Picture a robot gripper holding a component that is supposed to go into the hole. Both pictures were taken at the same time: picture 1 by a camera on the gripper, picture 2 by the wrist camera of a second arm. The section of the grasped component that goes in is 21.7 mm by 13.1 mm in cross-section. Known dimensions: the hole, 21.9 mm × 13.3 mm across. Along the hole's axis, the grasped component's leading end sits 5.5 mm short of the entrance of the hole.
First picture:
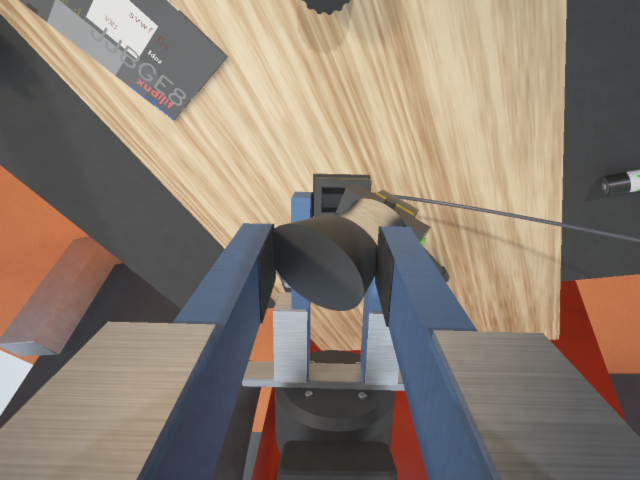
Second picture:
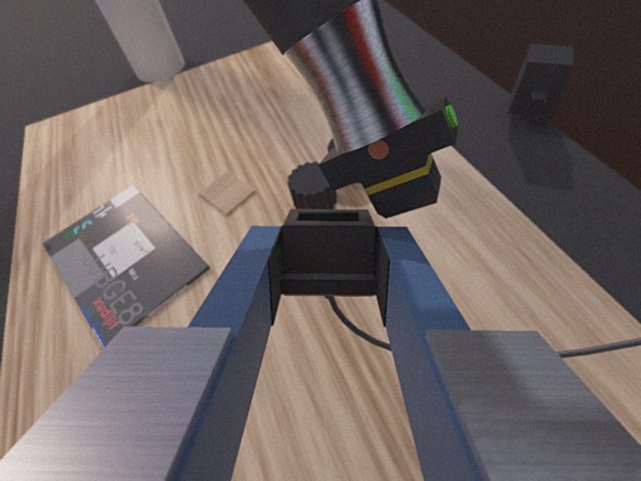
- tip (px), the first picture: [397, 208]
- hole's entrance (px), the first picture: [342, 200]
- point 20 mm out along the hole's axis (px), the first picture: [343, 205]
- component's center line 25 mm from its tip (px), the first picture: [379, 220]
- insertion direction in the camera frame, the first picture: [0.02, -0.24, 0.97]
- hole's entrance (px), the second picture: [329, 216]
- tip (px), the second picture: [412, 203]
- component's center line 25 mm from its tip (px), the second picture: [382, 139]
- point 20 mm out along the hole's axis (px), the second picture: [329, 159]
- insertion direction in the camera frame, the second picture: [0.00, 0.95, 0.31]
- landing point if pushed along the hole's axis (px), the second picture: [411, 218]
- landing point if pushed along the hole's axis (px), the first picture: [395, 207]
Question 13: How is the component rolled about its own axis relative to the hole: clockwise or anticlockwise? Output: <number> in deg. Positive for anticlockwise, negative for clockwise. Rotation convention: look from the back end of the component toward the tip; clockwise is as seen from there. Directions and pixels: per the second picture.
-23
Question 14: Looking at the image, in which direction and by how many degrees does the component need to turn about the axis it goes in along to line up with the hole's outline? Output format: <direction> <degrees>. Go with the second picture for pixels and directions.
counterclockwise 23
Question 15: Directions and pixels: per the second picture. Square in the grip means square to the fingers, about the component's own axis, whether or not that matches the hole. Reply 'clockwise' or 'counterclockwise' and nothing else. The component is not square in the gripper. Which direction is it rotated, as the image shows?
clockwise
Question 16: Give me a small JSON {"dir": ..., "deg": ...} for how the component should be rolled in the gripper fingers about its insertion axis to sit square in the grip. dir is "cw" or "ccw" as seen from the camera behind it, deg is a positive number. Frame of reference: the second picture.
{"dir": "ccw", "deg": 21}
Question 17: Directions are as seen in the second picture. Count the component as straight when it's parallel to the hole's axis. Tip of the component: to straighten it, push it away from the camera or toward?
Toward
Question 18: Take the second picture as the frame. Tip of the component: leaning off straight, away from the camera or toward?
Away
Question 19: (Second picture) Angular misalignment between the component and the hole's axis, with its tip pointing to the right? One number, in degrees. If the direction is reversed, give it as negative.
28
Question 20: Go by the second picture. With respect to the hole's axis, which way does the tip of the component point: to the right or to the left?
right
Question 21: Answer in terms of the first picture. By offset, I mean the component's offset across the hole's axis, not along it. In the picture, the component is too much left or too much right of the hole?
Too much right
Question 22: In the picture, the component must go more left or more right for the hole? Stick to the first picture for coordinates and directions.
More left
